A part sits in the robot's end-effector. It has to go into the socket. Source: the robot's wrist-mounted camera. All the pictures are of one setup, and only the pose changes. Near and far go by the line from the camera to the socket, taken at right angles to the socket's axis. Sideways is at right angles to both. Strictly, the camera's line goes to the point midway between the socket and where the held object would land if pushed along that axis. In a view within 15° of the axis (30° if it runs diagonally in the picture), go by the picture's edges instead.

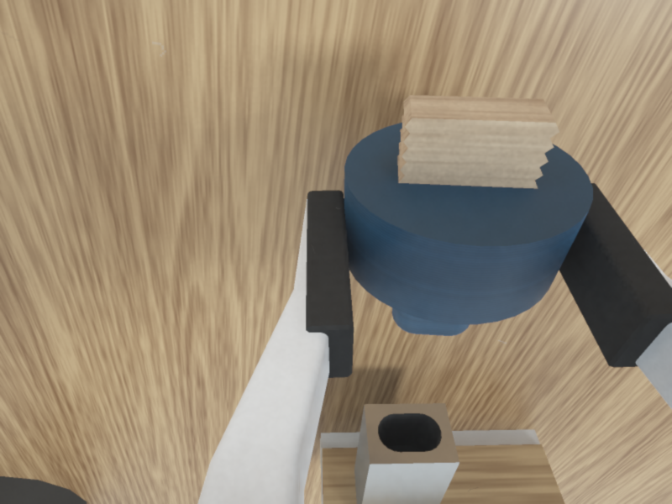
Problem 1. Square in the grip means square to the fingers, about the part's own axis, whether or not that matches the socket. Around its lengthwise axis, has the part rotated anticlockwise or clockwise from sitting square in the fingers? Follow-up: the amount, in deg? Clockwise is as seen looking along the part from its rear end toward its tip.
Clockwise, 6 degrees
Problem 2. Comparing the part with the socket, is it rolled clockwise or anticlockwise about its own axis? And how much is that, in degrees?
Clockwise, 6 degrees
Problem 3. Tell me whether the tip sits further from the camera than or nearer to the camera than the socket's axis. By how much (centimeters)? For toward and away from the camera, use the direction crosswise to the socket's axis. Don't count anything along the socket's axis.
Nearer, 0.36 cm
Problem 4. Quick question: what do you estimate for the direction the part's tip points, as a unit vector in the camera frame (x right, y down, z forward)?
[0.01, 0.71, 0.71]
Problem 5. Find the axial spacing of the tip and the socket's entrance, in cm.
6.18 cm

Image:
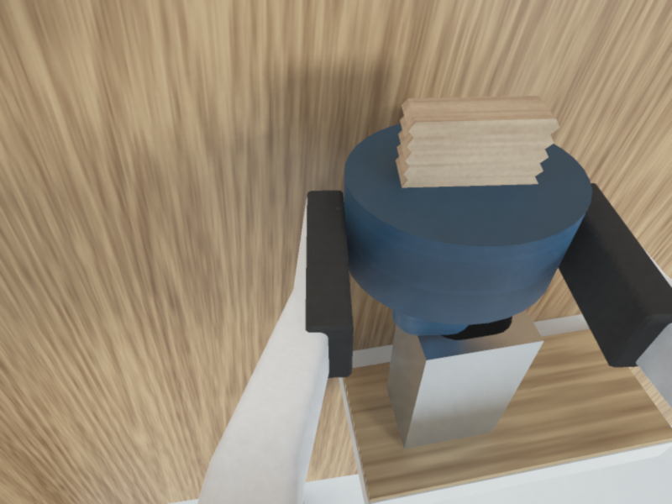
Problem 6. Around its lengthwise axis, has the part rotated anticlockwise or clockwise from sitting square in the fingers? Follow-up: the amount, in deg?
0 degrees
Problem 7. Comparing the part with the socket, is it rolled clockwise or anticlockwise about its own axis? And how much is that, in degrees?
Clockwise, 8 degrees
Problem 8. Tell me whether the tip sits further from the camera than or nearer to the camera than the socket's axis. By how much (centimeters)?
Nearer, 0.49 cm
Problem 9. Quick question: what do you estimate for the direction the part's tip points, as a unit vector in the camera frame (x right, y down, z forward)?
[0.01, 0.70, 0.71]
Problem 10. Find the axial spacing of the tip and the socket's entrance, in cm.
0.07 cm

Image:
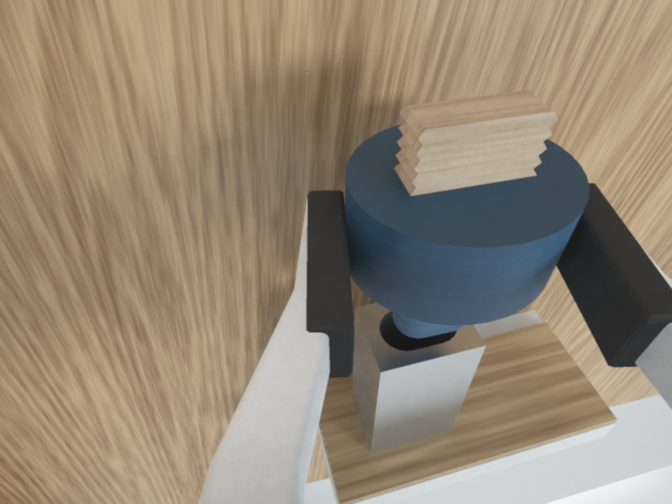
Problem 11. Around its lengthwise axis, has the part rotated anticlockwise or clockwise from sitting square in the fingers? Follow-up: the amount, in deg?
Anticlockwise, 12 degrees
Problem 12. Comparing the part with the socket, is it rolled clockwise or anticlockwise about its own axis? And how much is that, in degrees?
Clockwise, 1 degree
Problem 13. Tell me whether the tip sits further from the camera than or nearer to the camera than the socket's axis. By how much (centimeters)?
Nearer, 0.44 cm
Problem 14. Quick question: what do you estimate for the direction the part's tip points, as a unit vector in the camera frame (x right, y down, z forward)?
[0.00, 0.70, 0.71]
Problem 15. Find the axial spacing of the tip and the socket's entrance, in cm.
1.07 cm

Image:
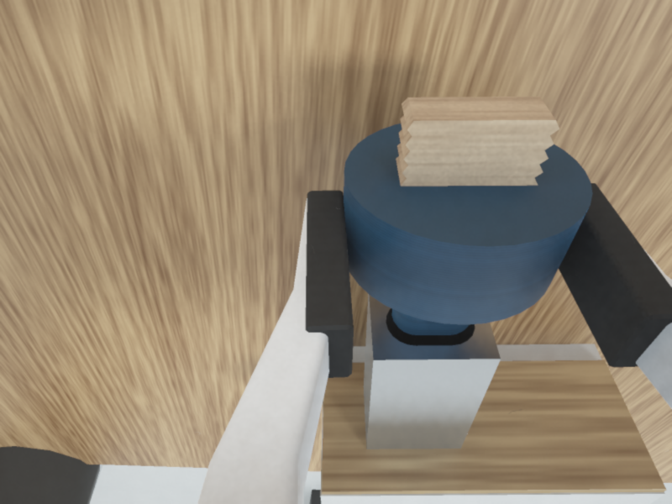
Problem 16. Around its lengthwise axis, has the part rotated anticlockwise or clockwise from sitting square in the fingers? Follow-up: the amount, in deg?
Clockwise, 2 degrees
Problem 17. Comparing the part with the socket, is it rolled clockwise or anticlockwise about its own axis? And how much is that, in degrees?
0 degrees
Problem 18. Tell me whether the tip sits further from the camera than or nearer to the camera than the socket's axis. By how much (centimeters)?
Further, 0.13 cm
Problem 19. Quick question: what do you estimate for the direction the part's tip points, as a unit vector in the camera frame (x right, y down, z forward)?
[0.01, 0.71, 0.71]
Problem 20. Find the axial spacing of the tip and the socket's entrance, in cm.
0.03 cm

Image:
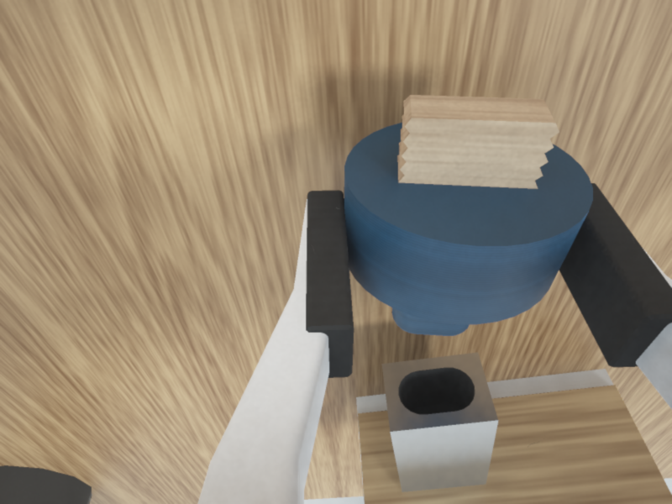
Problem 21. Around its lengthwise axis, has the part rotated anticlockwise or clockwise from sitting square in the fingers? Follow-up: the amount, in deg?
Clockwise, 7 degrees
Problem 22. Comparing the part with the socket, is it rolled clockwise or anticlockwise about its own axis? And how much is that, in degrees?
Clockwise, 7 degrees
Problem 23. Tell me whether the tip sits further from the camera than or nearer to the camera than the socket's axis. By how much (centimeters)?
Further, 0.39 cm
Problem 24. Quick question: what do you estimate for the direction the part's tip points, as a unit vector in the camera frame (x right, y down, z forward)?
[0.01, 0.71, 0.71]
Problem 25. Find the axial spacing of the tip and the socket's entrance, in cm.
3.06 cm

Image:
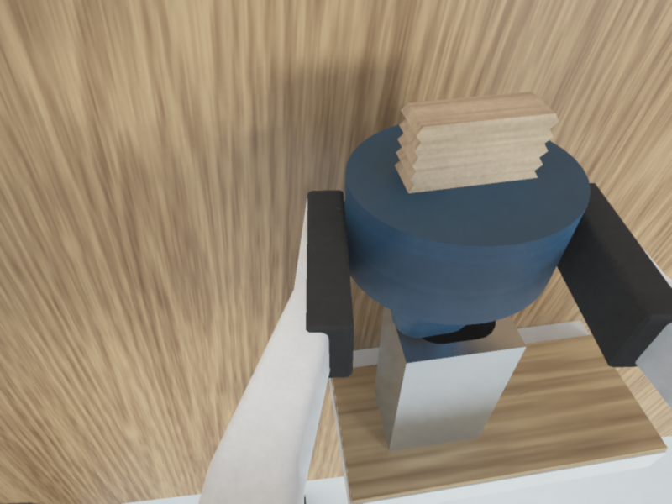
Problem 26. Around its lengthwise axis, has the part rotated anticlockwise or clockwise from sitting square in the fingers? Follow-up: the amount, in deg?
Anticlockwise, 9 degrees
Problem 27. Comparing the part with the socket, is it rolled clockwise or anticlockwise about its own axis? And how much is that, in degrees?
Anticlockwise, 2 degrees
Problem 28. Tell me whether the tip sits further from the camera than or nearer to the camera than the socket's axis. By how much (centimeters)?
Nearer, 0.24 cm
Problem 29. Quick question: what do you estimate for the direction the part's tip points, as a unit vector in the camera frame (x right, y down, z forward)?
[0.00, 0.71, 0.71]
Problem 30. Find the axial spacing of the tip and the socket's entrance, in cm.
0.10 cm

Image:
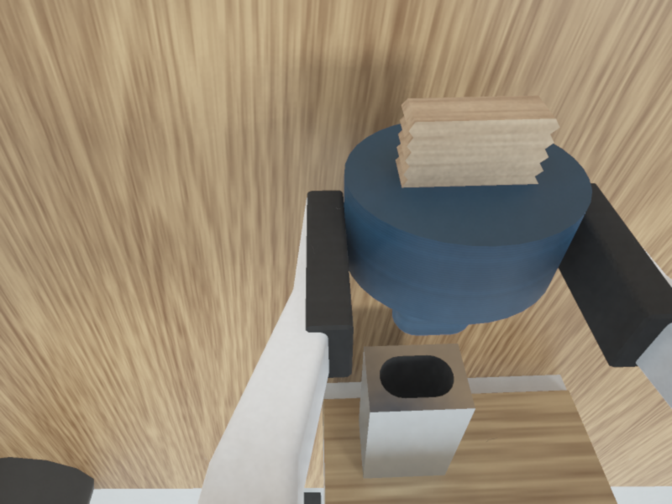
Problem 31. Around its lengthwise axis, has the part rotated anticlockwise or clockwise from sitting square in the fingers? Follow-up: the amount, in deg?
0 degrees
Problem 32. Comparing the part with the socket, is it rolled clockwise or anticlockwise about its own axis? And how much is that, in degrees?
0 degrees
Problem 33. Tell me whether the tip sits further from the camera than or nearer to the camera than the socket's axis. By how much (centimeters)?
0.00 cm
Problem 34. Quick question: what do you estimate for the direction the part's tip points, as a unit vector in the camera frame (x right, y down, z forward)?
[0.01, 0.71, 0.71]
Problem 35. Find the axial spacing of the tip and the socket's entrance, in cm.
2.88 cm

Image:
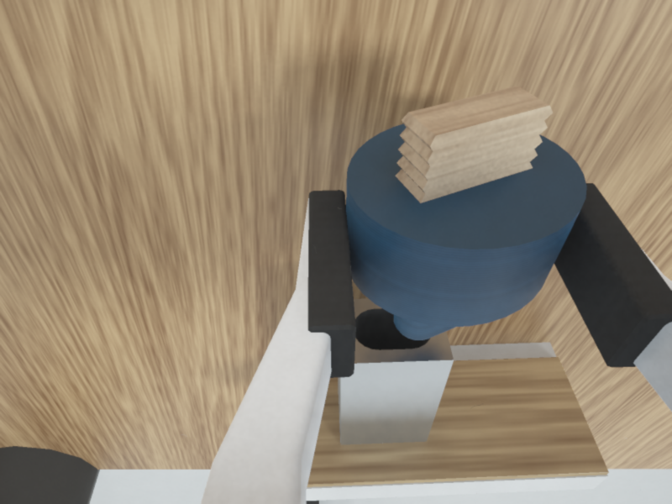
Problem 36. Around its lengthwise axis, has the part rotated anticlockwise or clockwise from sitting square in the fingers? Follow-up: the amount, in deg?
Anticlockwise, 23 degrees
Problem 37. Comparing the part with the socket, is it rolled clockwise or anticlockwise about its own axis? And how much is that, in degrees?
Anticlockwise, 23 degrees
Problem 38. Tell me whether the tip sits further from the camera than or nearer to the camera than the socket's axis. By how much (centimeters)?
Nearer, 0.28 cm
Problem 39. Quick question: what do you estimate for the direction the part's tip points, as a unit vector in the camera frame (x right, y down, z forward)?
[0.00, 0.70, 0.71]
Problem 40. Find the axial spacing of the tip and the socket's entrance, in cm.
1.19 cm
